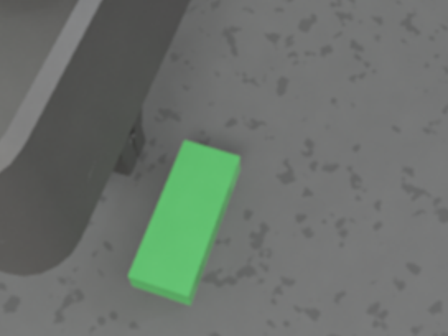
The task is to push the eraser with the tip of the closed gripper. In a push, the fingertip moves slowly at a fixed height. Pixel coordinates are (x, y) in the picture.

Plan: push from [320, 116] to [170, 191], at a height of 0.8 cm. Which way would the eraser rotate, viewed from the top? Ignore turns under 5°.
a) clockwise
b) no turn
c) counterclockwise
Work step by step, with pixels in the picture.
In the picture, it goes mostly left.
The center of mass is at [187, 219].
The push's line passes above the center of mass.
Pushing left, above the center of mass, turns it counterclockwise.
Answer: c
